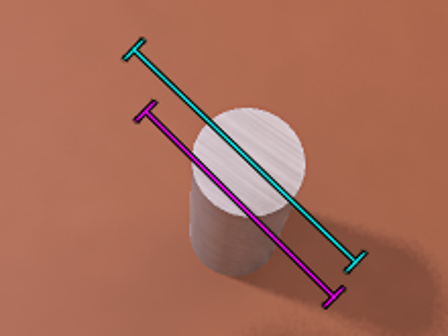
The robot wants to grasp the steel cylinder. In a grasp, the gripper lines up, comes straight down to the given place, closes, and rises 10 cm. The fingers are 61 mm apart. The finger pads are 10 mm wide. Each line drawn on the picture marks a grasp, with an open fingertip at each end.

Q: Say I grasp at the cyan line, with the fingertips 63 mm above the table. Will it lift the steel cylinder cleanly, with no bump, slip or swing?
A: No
